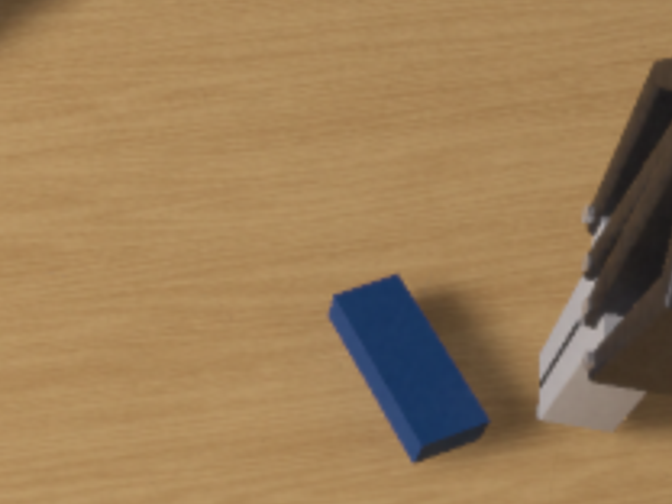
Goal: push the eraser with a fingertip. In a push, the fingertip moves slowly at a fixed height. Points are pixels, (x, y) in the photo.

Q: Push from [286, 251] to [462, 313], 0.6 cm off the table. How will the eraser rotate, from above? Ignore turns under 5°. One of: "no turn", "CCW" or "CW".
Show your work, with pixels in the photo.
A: In the photo, it goes mostly right.
The center of mass is at [405, 366].
The push's line passes above the center of mass.
Pushing right, above the center of mass, turns it clockwise.
Answer: CW
